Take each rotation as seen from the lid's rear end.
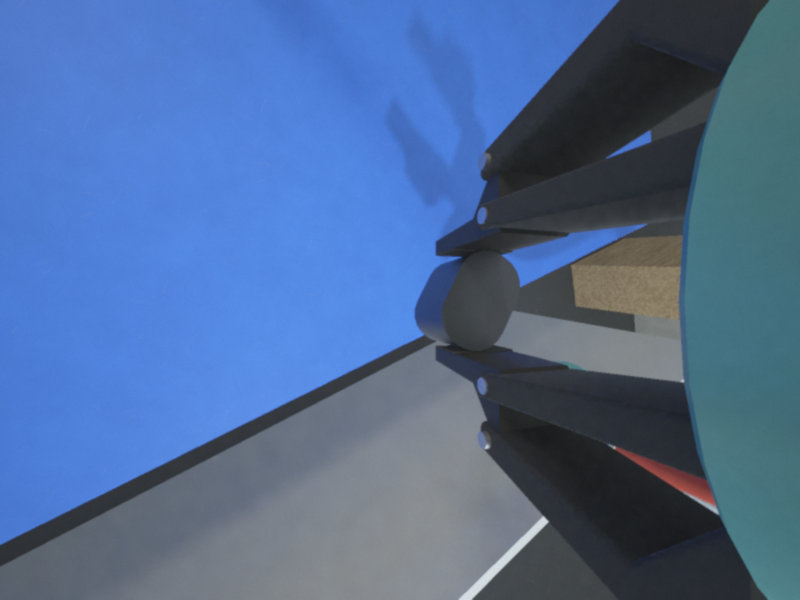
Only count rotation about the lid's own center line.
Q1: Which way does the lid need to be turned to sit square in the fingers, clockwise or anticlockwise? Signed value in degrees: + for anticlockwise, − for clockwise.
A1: 28
